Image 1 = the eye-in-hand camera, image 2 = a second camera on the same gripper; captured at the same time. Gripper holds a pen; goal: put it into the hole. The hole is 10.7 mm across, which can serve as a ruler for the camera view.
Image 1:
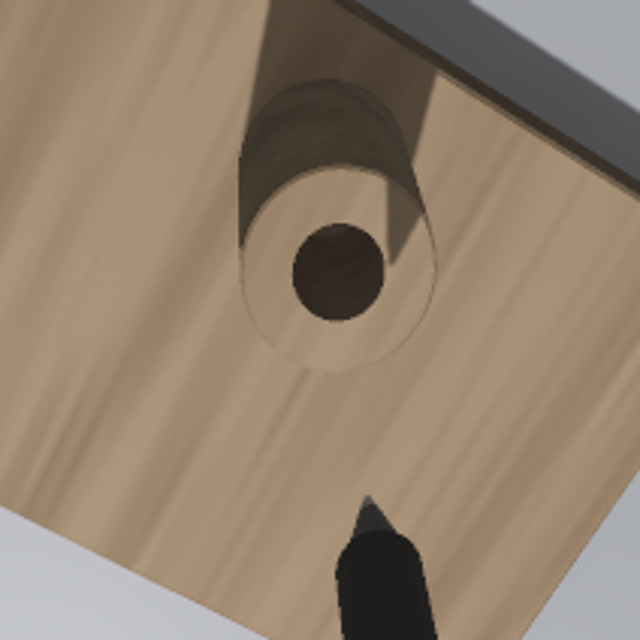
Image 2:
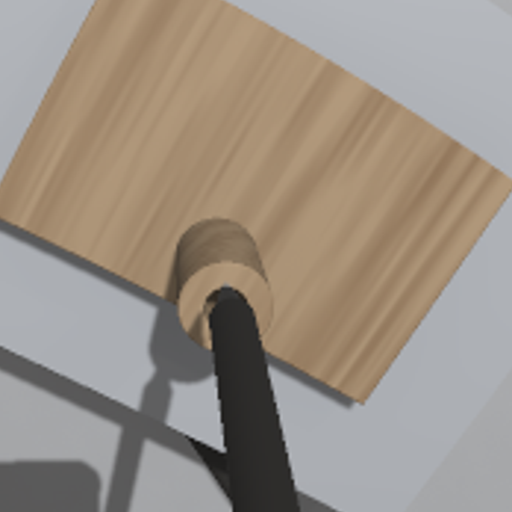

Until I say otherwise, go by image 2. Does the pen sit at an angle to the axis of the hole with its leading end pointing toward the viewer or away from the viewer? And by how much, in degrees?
2 deg toward

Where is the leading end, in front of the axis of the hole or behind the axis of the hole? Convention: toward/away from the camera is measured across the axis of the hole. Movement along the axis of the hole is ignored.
In front
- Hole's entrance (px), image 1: (338,273)
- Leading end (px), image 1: (367,499)
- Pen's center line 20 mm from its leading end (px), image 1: (379,574)
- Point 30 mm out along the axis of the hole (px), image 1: (352,364)
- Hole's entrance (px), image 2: (226,308)
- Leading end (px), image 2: (225,284)
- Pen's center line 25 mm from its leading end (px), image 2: (234,331)
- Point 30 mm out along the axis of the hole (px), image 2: (235,356)
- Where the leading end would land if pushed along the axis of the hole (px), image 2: (217,246)
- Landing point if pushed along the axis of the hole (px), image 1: (353,405)

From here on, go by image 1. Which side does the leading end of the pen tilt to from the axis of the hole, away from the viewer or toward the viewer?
Away

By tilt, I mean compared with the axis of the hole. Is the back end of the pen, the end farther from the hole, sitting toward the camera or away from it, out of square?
Toward the camera
